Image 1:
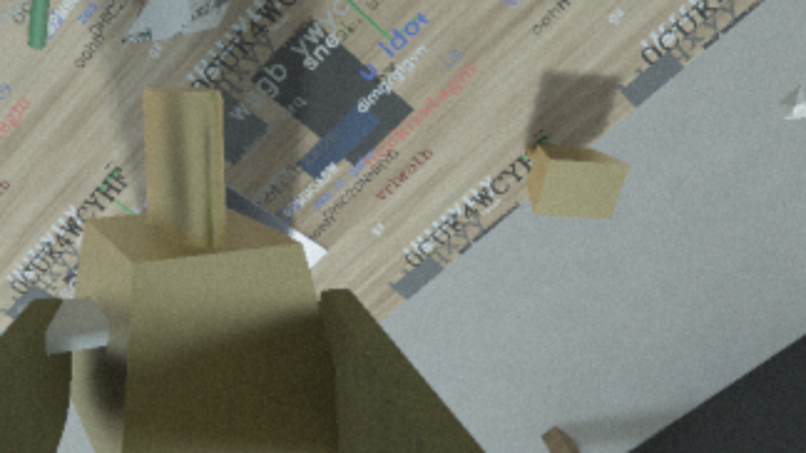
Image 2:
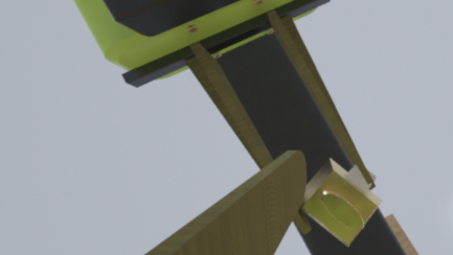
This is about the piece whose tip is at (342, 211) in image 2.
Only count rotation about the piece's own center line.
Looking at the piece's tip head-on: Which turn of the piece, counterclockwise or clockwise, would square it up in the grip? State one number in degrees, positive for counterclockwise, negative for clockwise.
-19.5
